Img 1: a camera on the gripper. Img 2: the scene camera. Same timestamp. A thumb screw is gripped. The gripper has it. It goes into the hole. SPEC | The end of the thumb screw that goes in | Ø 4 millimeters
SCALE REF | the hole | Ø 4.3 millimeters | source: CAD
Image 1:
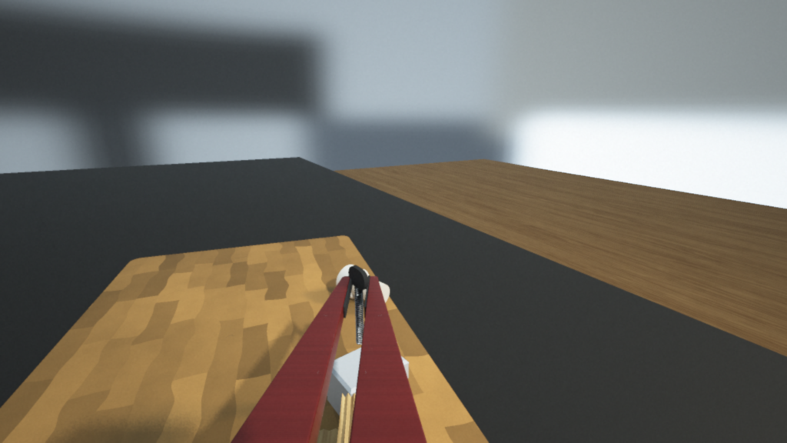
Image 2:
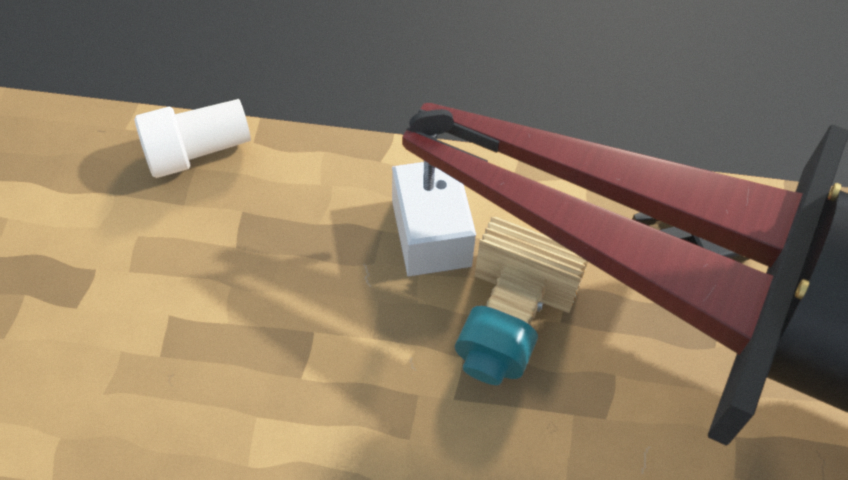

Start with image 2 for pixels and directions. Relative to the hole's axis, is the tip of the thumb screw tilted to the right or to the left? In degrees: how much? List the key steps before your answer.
Tip at (428, 187)
30 mm back along its center line: (431, 131)
If it were straight, that would be at (431, 131)
The difference has a component of 0.0 px to the right
At about 3.24 px/mm, that's 0.0 / 3.24 = 0.0 mm
Its top leans asin(0.0 / 30) = 0° that way
=> 0°

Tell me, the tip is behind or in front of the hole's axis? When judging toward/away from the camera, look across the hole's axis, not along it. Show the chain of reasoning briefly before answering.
Image 2: tip at (428, 187), hole at (441, 184)
Image 1: tip at (360, 342), hole at (380, 361)
Let g be the gap along the axis, d the offset away from image 2's camera, and s the offset to the right in image 2
s ≈ -4.2 mm
In image 2 it looks -1.0 mm out along the axis: 0.58 g + 0.82 d + 0.01 s = -1.0
In image 1 it looks -9.6 mm across the axis (right is positive): 0.93 d + 0.38 s = -9.6
Solving: g = 10.5 mm, d = -8.6 mm
=> In front

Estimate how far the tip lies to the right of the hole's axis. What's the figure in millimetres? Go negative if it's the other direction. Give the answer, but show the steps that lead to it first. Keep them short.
Tip at (428, 187), hole at (441, 184)
Gap along the axis ≈ 10.5 mm
Pushed straight in, it lands at (427, 204)
Its miss has a component of 12.2 px to the left
Scale that way ≈ 2.88 px/mm
Offset = 12.2 / 2.88 = 4.2 mm
=> -4.2
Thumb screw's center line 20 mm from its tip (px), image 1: (359, 305)
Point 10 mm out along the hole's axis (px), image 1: (380, 343)
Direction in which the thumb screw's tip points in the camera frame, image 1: [-0.01, 0.95, 0.30]
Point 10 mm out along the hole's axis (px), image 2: (442, 167)
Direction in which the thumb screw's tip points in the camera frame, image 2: [-0.02, 0.53, 0.85]
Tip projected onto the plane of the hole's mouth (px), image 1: (360, 360)

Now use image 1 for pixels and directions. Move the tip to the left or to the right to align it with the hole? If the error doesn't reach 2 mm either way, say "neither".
Right

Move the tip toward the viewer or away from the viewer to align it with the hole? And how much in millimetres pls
Toward, 1.0 mm
